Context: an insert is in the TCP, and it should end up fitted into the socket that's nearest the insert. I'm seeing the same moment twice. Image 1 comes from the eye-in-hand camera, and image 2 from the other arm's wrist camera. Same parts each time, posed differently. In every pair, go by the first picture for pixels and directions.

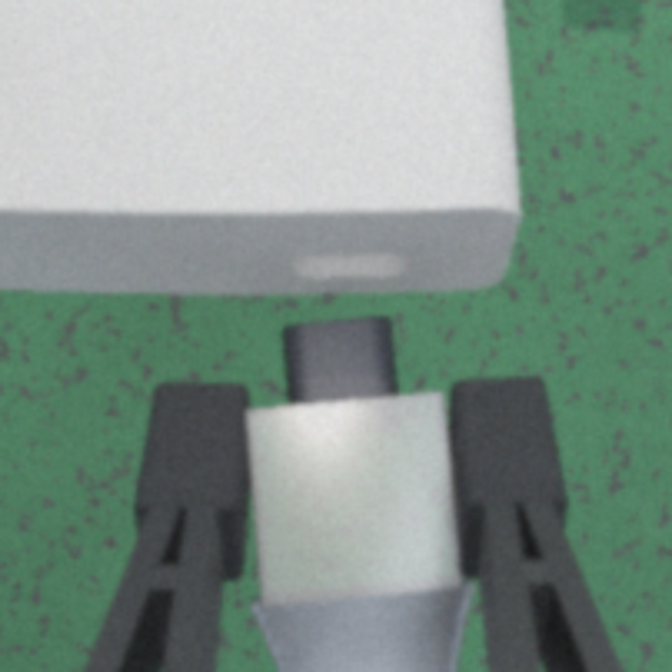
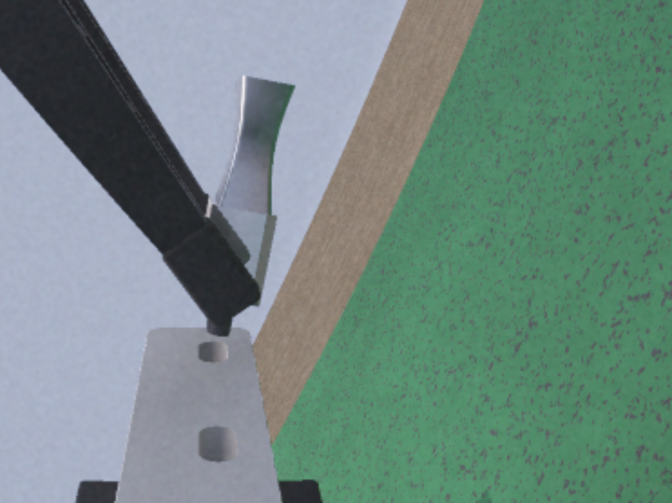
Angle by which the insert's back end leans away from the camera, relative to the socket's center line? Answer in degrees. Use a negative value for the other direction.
11

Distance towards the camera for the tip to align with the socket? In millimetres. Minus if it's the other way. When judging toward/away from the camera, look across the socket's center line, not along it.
0.9

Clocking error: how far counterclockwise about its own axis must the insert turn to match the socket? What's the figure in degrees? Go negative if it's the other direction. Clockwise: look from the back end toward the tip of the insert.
0

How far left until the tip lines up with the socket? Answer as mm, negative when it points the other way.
-1.5

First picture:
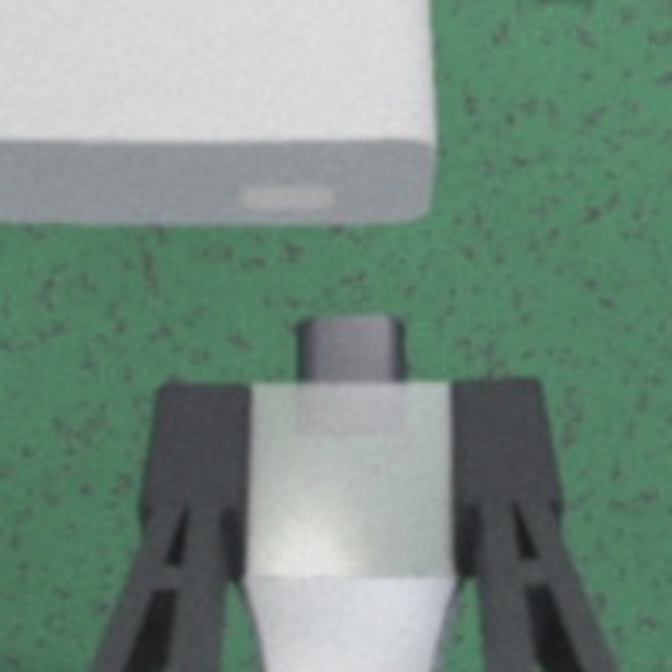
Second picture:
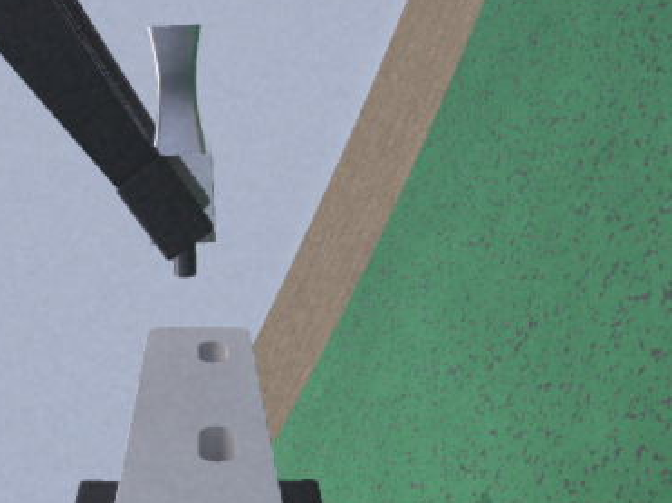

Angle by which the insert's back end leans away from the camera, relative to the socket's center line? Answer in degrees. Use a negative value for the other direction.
-2

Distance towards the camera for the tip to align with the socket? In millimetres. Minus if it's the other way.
-6.3

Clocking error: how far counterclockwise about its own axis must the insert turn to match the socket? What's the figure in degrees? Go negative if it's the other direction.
0

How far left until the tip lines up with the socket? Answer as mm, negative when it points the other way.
7.0

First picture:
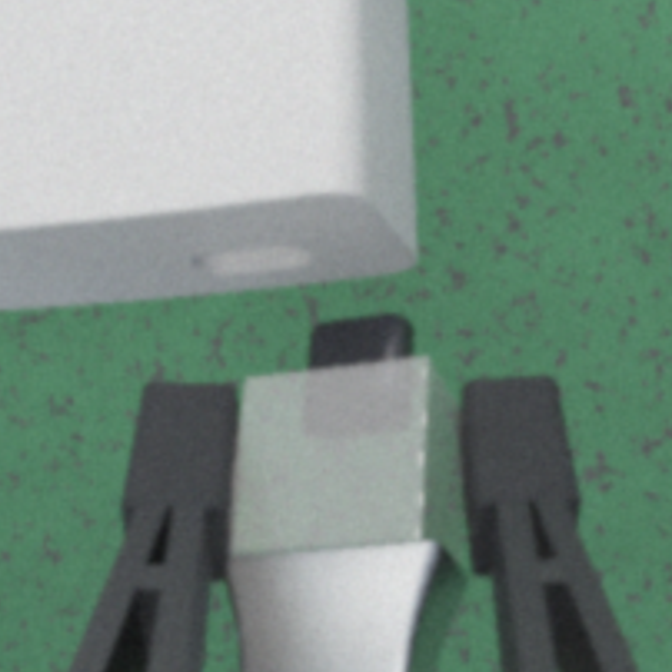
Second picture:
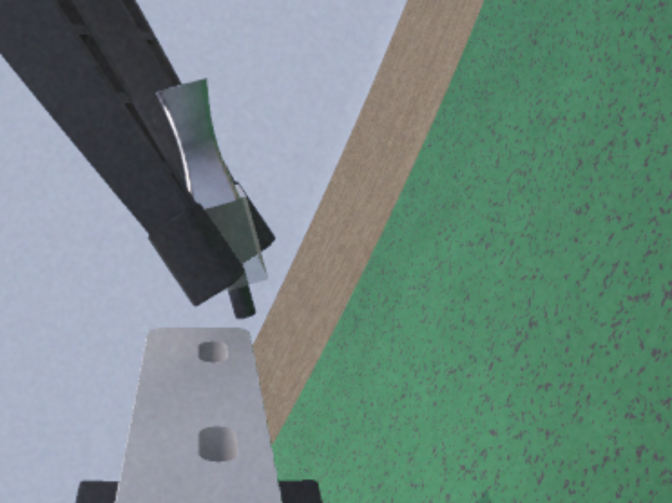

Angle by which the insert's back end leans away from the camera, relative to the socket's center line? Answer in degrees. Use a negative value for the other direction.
-15

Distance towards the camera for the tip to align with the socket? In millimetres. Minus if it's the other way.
3.9

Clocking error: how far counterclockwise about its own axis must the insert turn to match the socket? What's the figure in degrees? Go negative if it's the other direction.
-2

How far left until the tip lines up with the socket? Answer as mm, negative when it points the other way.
11.6
